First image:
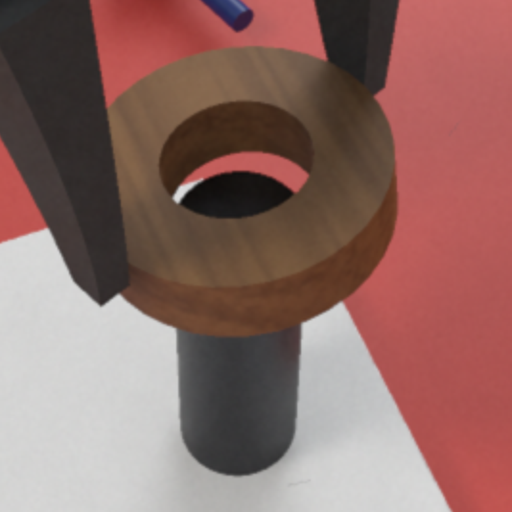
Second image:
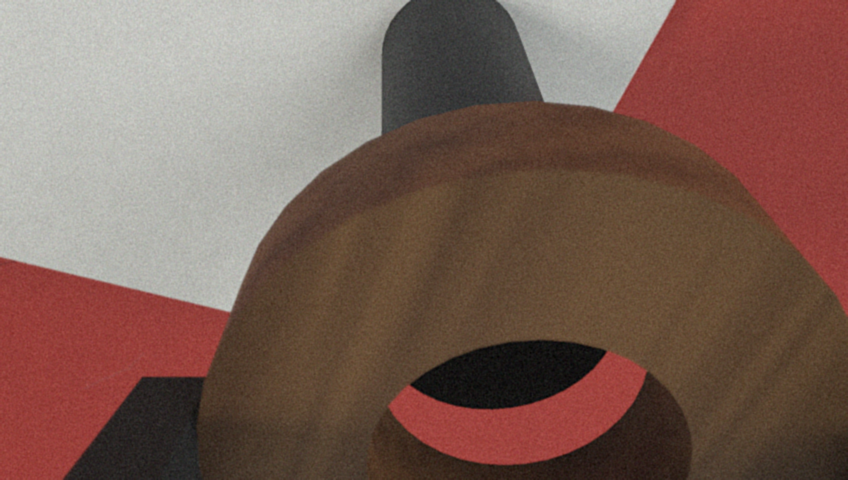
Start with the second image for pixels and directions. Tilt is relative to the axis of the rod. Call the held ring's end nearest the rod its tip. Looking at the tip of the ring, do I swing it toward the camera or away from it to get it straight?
Toward
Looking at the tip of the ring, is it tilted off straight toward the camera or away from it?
Away
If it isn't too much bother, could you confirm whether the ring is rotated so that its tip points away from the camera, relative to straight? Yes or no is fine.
Yes
